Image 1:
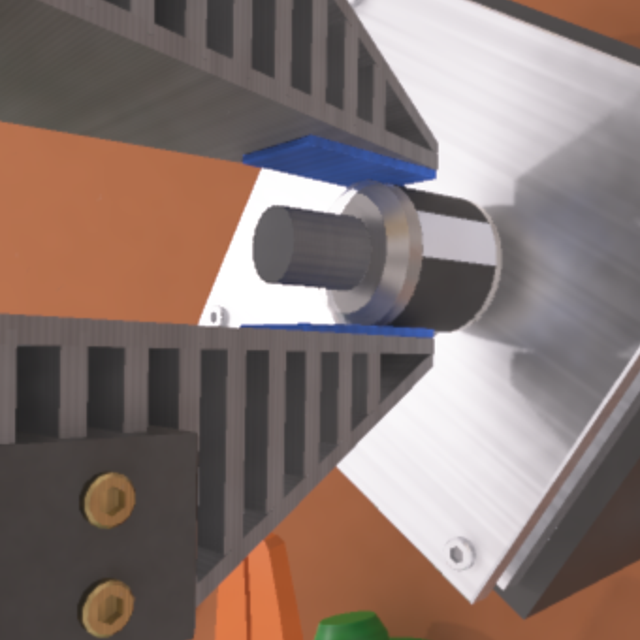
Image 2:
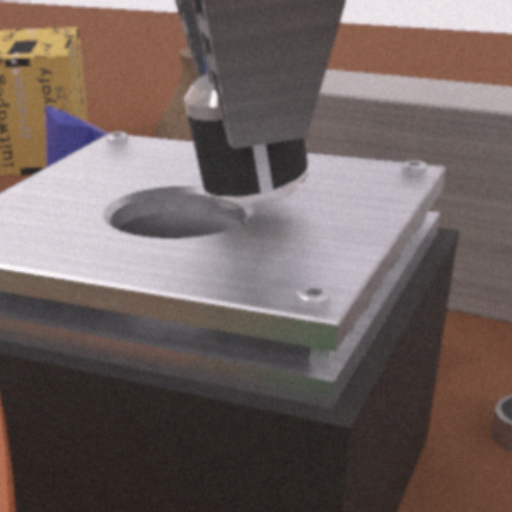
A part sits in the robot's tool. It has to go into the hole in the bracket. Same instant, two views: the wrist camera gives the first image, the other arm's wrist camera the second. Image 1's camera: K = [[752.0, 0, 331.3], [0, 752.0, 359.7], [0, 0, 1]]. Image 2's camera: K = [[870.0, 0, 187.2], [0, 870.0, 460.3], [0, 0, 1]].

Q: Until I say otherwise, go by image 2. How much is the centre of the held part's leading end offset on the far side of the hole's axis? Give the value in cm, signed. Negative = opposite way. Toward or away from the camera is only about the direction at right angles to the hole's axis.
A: 0.23
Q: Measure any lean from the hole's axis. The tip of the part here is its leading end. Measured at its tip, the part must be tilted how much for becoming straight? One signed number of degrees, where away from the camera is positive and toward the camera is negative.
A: -2°
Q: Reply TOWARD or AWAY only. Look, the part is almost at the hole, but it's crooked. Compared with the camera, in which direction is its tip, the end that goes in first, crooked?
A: AWAY
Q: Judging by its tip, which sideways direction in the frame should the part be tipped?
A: Left
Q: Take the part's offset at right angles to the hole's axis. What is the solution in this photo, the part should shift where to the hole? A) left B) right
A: A
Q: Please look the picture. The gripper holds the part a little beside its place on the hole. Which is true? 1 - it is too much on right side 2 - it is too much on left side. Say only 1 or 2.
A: 1
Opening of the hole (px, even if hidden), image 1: [388, 274]
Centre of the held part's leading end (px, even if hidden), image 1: [458, 267]
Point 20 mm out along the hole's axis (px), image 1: [304, 261]
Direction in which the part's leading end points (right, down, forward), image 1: [0.80, 0.01, 0.60]
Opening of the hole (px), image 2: [178, 210]
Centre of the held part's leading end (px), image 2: [258, 191]
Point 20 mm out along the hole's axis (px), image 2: [173, 100]
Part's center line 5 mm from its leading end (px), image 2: [253, 165]
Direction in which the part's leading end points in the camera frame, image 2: [0.22, 0.78, 0.59]
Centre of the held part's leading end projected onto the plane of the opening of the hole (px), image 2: [257, 204]
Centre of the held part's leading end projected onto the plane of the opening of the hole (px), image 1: [467, 268]
